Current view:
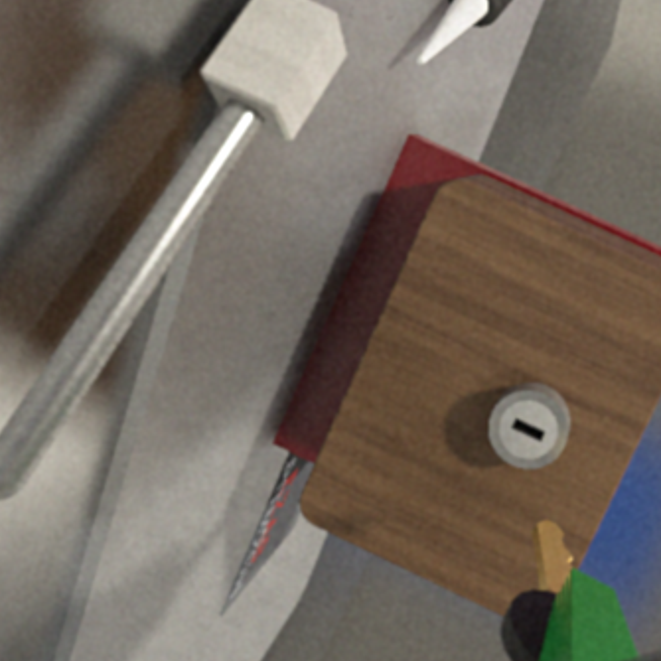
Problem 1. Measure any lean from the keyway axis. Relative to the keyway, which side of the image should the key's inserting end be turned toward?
Right

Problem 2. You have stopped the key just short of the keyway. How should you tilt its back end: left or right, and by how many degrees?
Left, 11°

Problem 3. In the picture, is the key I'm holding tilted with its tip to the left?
Yes

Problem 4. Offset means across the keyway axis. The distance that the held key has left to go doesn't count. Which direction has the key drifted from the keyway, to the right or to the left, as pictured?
It has drifted to the right.

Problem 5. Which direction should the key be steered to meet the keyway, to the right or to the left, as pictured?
It should be steered to the left.

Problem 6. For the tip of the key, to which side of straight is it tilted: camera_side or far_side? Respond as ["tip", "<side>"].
["tip", "camera_side"]

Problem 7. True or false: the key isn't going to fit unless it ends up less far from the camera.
True
